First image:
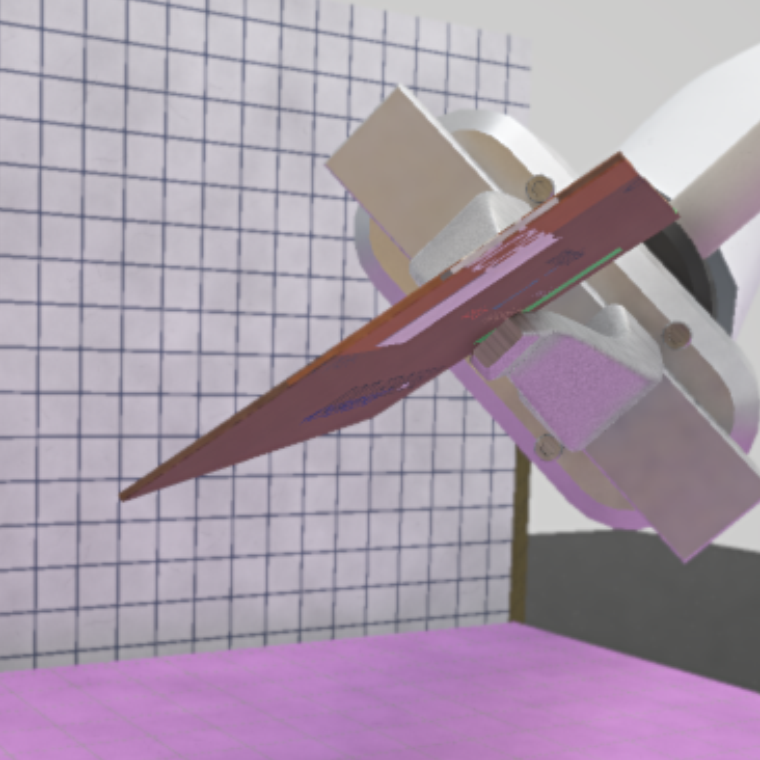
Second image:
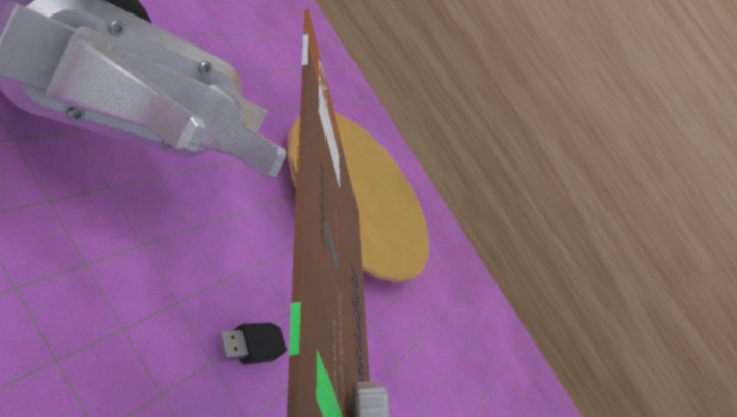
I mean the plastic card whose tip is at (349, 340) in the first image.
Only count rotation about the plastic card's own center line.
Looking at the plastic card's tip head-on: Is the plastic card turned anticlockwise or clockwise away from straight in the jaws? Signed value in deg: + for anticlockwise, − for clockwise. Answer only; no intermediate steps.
-10
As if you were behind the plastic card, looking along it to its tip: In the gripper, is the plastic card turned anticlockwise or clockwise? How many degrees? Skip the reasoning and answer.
10° anticlockwise
